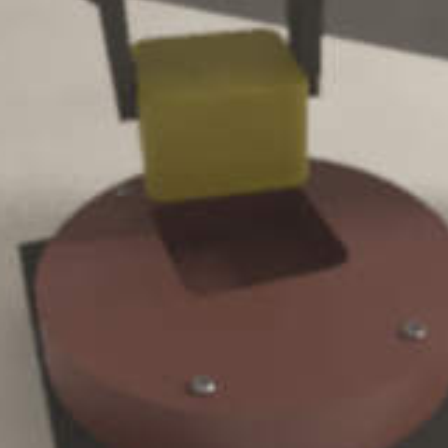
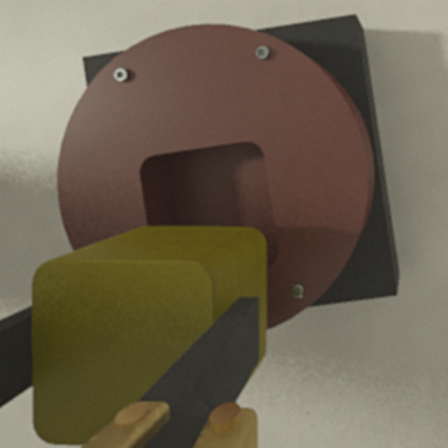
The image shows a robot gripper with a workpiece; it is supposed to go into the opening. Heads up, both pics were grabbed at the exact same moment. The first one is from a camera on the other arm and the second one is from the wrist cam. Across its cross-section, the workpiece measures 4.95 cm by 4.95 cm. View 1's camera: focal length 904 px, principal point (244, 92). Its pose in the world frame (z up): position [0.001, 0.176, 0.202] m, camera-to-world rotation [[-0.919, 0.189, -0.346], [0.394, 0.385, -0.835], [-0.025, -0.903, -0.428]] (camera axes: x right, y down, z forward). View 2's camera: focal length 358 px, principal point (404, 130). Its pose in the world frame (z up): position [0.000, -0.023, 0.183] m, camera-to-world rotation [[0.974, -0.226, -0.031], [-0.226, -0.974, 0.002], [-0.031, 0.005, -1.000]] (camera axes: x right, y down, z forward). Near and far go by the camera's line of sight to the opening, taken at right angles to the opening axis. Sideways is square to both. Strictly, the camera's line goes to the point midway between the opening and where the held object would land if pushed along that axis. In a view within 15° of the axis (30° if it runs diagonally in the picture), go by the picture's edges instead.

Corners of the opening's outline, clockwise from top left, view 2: (137, 157), (261, 138), (280, 266), (155, 283)
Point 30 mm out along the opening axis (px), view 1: (244, 146)
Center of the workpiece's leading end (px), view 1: (219, 155)
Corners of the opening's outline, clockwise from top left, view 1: (147, 207), (293, 178), (357, 262), (188, 301)
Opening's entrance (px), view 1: (246, 233)
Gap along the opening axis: 12.8 mm
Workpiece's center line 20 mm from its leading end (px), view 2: (158, 326)
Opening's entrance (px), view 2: (208, 211)

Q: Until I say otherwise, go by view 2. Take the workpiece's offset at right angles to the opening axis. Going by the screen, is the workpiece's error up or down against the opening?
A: The error is down on the screen.
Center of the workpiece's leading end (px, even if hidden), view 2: (198, 295)
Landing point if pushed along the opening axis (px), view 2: (218, 280)
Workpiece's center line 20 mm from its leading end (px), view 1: (216, 100)

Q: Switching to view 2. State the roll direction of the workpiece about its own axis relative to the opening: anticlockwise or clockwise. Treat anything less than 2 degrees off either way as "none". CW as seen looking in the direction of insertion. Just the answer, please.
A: Clockwise
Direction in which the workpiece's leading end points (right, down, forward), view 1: [0.02, 0.90, 0.43]
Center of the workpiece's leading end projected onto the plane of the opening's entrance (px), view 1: (220, 189)

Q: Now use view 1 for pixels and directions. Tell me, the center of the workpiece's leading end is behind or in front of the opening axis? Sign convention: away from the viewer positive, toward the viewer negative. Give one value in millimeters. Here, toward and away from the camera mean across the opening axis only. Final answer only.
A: 25.9

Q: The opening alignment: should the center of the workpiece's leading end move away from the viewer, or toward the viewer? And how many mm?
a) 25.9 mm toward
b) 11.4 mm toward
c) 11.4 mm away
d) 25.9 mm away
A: a
